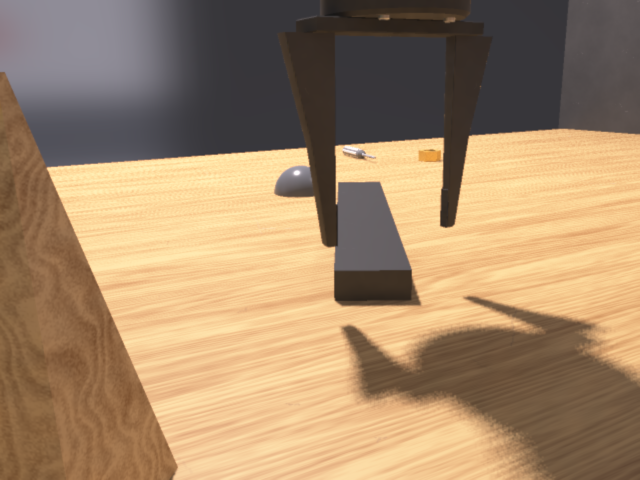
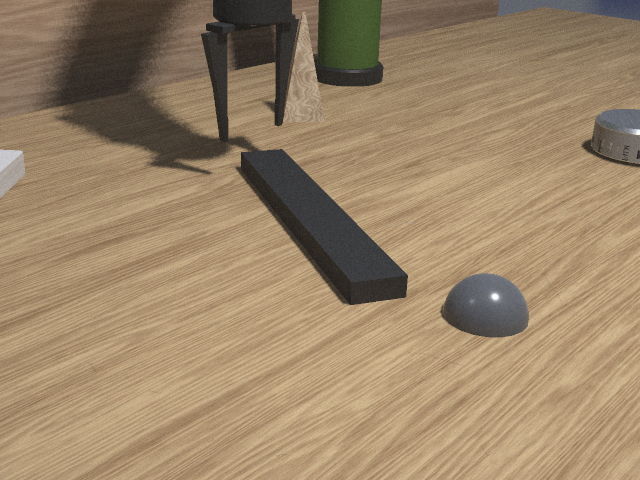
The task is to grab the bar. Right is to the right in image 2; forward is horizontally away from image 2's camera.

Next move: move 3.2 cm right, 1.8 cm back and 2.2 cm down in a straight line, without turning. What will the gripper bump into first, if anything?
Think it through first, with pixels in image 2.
Path of the gripper's tip: (252, 132) to (288, 164)
Height above the table: 3.3 cm to 1.1 cm
After 3.4 cm, a finger hits the bar at (257, 167).
Answer: The bar
